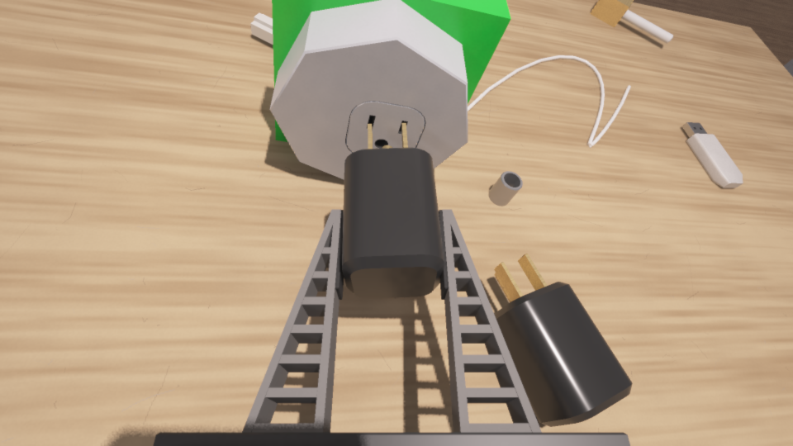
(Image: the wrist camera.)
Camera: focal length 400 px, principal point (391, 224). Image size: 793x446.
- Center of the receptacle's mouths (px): (384, 133)
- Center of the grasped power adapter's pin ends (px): (387, 138)
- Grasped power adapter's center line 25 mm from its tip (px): (389, 190)
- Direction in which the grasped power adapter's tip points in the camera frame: [-0.04, -0.86, 0.51]
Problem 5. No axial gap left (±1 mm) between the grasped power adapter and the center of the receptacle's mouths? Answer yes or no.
No
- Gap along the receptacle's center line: 4.8 mm
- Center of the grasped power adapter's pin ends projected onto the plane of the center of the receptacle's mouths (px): (387, 129)
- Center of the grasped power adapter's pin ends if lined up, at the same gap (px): (384, 142)
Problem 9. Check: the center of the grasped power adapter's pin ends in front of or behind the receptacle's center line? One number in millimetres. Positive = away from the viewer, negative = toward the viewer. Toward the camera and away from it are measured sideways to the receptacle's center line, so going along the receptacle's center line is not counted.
-2.6
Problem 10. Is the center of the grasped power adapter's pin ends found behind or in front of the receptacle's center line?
In front
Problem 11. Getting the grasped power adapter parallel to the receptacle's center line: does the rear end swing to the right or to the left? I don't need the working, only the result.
Left
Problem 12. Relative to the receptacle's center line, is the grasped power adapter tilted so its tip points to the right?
No
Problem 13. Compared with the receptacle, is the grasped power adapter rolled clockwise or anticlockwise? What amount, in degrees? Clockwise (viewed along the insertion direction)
13 degrees anticlockwise
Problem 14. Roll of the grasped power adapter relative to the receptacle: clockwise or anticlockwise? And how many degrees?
13 degrees anticlockwise
